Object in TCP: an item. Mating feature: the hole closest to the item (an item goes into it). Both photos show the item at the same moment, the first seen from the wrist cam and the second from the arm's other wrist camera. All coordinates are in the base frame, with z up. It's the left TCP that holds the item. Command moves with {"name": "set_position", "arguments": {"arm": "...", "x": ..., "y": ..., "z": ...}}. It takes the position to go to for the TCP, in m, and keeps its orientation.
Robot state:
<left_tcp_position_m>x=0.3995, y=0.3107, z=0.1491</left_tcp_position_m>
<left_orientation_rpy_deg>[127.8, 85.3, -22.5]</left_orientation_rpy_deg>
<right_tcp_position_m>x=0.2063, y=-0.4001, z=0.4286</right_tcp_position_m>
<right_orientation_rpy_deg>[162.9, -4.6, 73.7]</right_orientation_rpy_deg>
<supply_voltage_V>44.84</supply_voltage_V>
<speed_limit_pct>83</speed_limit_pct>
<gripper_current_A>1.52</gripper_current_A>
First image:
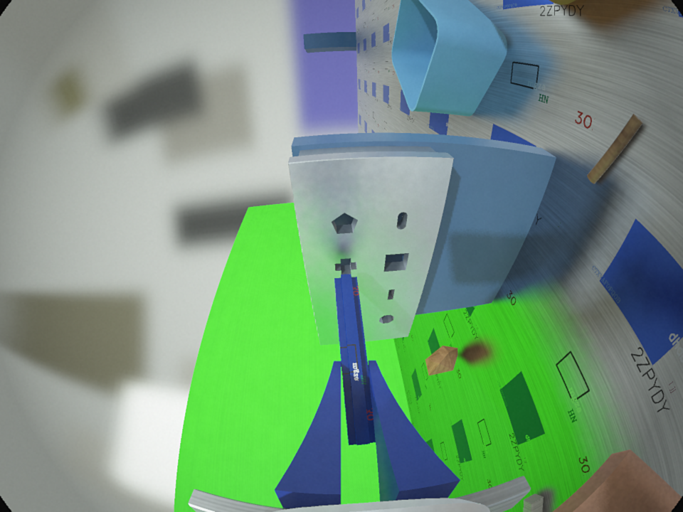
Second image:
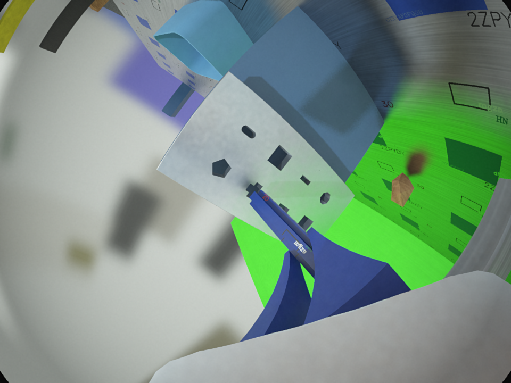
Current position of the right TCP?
x=0.2063, y=-0.4001, z=0.4286
